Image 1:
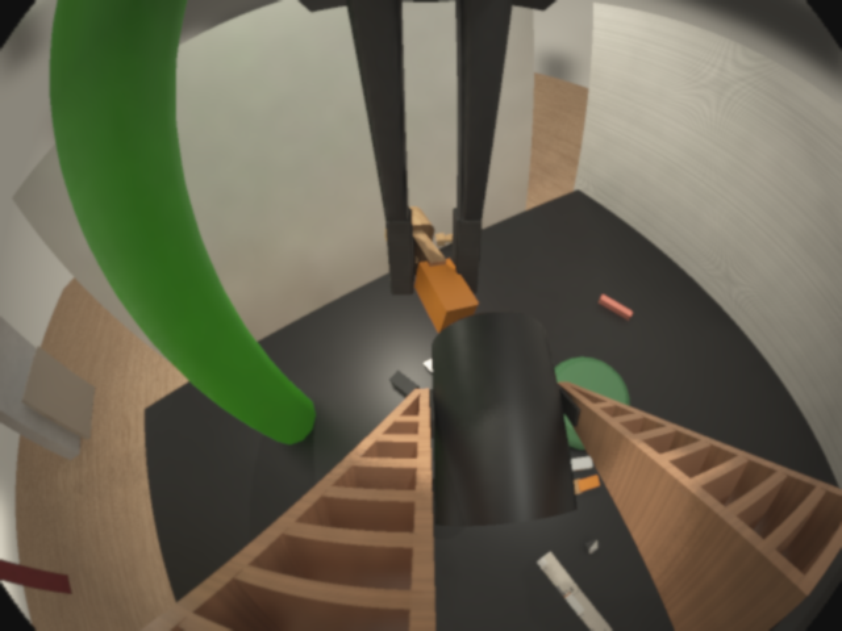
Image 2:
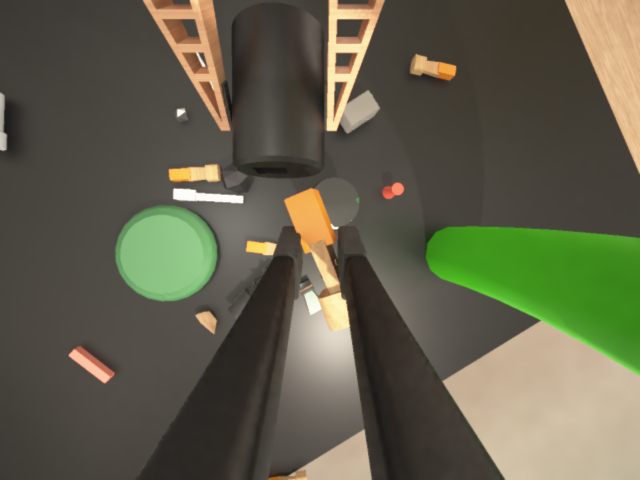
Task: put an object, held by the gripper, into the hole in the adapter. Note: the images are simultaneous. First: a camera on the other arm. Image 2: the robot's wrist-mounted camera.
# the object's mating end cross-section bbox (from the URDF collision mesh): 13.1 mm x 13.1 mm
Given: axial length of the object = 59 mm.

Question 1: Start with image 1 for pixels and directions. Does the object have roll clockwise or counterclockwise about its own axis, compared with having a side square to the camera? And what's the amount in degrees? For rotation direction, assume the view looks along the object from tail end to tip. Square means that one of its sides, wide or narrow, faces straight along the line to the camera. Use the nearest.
counterclockwise, 31.5 degrees
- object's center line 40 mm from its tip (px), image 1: (417, 249)

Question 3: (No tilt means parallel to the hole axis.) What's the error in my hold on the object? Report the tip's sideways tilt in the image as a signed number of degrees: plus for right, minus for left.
20.9°
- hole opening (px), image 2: (271, 171)
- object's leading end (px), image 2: (301, 194)
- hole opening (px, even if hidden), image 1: (498, 341)

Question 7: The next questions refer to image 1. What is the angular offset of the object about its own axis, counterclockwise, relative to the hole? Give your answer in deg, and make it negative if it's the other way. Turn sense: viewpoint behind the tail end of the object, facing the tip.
+10.9
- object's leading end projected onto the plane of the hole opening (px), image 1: (460, 343)
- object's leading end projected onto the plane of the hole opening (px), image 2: (301, 171)
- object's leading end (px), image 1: (458, 319)
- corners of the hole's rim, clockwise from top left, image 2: (252, 167), (285, 167), (289, 174), (258, 174)
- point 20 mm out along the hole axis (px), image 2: (271, 217)
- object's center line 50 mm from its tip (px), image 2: (342, 299)
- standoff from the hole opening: 10 mm

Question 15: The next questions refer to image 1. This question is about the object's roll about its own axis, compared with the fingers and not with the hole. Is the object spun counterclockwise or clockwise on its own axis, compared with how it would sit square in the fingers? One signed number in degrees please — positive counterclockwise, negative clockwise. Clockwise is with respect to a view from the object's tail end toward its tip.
+10.9

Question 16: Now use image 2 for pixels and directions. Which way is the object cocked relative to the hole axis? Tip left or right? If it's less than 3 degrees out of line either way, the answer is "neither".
left

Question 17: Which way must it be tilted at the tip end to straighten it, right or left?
right
